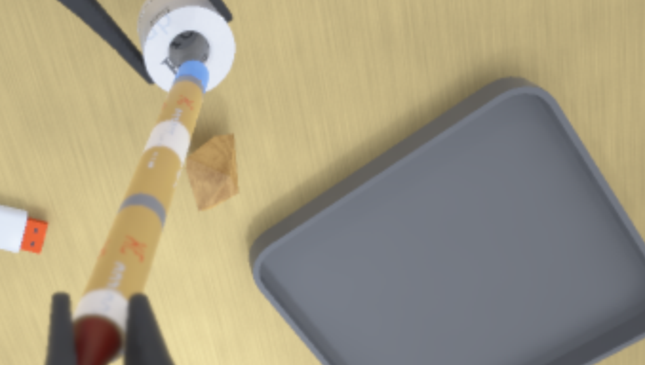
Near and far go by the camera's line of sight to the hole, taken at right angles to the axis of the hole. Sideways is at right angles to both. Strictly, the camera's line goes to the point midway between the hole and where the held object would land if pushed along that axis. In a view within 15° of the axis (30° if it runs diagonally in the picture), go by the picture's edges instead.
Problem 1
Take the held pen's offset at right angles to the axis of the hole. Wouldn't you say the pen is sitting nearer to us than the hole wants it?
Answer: No
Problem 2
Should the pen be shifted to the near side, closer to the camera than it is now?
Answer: Yes
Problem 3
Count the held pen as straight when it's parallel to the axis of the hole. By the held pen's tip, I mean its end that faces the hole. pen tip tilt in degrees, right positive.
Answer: 12
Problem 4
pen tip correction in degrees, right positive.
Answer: -12
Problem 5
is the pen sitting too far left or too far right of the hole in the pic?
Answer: too far left
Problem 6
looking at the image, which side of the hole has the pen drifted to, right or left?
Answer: left
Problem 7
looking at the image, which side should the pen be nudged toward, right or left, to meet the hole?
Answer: right
